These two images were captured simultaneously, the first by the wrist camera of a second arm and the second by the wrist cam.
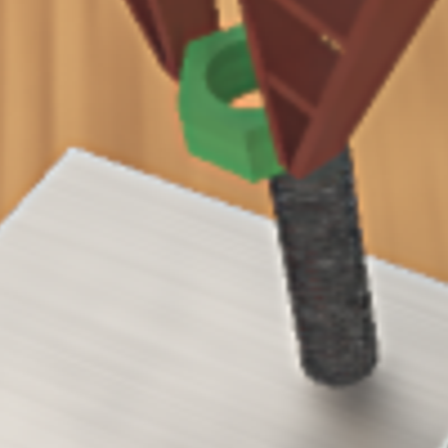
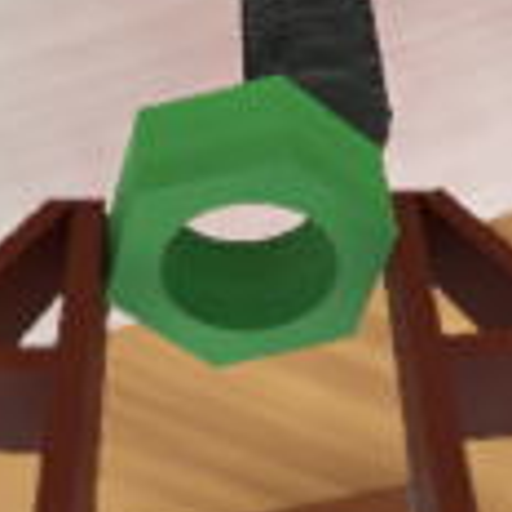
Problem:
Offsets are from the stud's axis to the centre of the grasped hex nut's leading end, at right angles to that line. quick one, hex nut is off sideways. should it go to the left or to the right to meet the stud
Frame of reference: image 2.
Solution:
to the right
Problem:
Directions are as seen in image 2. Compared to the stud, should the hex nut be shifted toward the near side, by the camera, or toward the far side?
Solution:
Toward the near side, 1.3 mm.
